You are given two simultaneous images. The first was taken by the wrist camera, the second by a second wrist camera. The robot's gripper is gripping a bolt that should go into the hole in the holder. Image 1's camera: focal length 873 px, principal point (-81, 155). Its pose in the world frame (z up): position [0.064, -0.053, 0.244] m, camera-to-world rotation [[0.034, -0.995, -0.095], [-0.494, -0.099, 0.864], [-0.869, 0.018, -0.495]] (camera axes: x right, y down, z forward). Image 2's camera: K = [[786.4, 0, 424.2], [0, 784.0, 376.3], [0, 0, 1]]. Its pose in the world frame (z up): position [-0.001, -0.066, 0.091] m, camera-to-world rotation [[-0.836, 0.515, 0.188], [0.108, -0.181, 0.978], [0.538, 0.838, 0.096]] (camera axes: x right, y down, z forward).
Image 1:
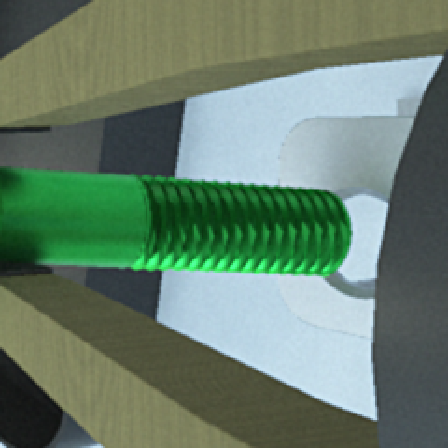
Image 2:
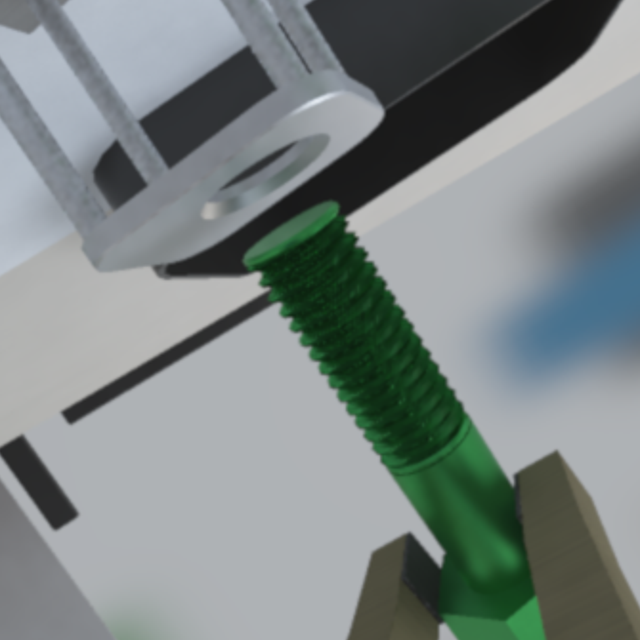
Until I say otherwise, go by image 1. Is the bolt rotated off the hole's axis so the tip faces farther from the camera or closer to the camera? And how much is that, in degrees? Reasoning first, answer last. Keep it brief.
If it were straight, the bolt would be seen about 36° from end-on
It's seen about 51° from end-on
Its back end leans 51 - 36 = 15° farther from the camera, so its tip points closer to the camera
Answer: Closer, 15°
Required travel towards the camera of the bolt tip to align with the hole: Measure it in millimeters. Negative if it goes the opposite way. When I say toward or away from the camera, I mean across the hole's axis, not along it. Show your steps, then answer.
Image 1: tip at (322, 232), hole at (357, 242)
Image 2: tip at (288, 229), hole at (266, 177)
Let g be the gap along the axis, d the offset away from image 1's camera, and s the offset downward in image 1
s ≈ -3.0 mm
In image 1 it looks 6.5 mm out along the axis: 0.56 g + 0.83 d + 0.01 s = 6.5
In image 2 it looks 9.2 mm out along the axis: 0.98 g + 0.19 d - 0.1 s = 9.2
Solving: g = 8.7 mm, d = 2.0 mm
Answer: 2.0
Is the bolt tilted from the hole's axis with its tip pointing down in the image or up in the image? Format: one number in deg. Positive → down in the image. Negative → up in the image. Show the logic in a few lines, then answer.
Tip at (322, 232)
50 mm back along its center line: (118, 220)
If it were straight, that would be at (158, 248)
The difference has a component of 33.1 px up in the image
At about 4.99 px/mm, that's 33.1 / 4.99 = 6.6 mm
Its back end leans asin(6.6 / 50) = 8° that way, so its tip points down in the image
Answer: 8
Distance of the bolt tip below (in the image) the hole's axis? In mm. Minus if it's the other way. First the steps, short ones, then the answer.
Tip at (322, 232), hole at (357, 242)
Gap along the axis ≈ 8.7 mm
Pushed straight in, it lands at (347, 230)
Its miss has a component of 13.4 px up in the image
Scale that way ≈ 4.46 px/mm
Offset = 13.4 / 4.46 = 3.0 mm
Answer: -3.0
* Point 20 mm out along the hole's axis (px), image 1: (299, 248)
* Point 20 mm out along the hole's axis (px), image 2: (332, 278)
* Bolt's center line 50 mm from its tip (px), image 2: (430, 446)
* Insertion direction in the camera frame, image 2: [-0.54, -0.84, -0.10]
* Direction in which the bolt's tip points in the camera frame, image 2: [-0.49, -0.79, -0.37]
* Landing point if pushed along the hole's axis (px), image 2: (260, 186)
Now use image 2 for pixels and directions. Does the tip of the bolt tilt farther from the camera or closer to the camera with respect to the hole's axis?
Closer
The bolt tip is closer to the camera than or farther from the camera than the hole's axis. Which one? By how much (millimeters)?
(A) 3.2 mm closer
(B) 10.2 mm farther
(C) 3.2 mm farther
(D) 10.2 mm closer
C
